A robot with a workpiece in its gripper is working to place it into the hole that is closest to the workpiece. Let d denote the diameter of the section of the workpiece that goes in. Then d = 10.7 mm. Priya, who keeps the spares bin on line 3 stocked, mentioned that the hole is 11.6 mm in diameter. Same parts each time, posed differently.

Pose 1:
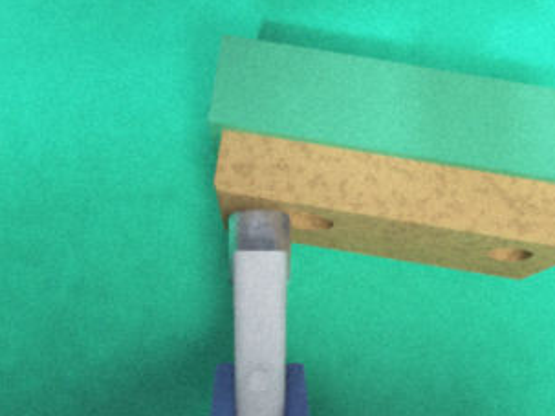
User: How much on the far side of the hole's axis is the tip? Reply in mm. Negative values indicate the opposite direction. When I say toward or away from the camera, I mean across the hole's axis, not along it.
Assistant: -1.8

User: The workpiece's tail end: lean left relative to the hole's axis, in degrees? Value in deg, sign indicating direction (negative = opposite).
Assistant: -9
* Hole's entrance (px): (300, 220)
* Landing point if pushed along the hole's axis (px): (261, 211)

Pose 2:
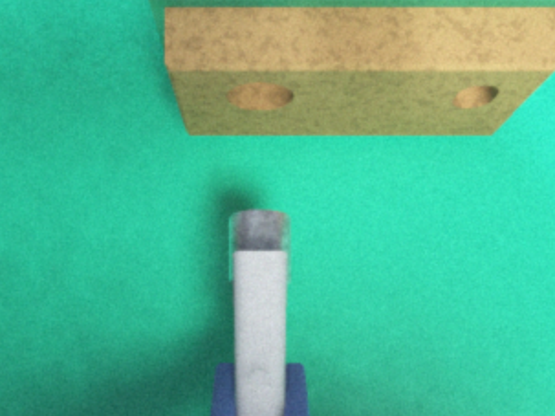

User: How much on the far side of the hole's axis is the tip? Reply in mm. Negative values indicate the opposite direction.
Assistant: 0.0

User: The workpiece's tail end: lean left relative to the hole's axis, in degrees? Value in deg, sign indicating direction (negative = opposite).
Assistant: 0
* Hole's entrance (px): (260, 97)
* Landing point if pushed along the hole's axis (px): (260, 97)

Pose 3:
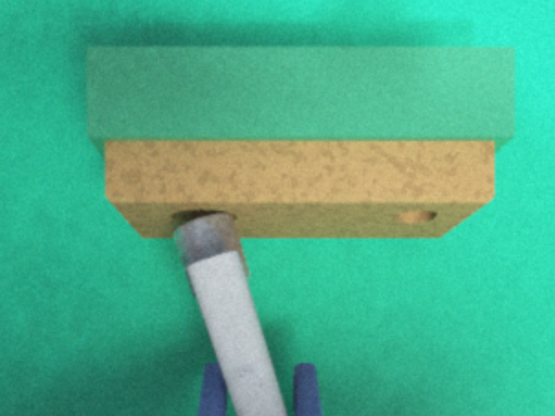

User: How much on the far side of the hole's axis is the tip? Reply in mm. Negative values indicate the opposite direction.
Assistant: -2.0

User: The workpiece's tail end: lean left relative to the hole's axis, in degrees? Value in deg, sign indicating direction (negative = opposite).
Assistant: -18
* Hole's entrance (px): (204, 217)
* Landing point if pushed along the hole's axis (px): (202, 214)

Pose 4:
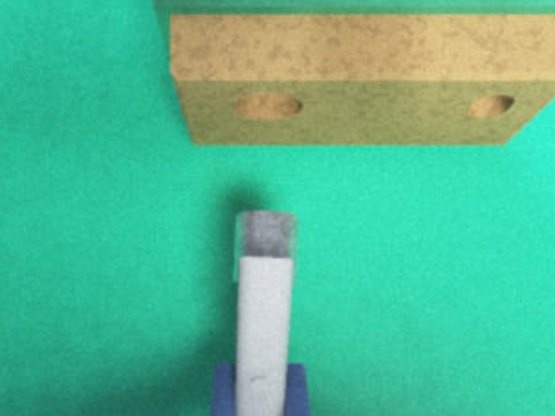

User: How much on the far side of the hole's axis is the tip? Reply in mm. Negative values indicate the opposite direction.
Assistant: 1.4

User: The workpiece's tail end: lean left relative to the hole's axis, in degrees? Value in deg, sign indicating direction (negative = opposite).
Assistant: 3
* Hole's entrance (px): (268, 107)
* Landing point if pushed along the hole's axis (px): (267, 110)
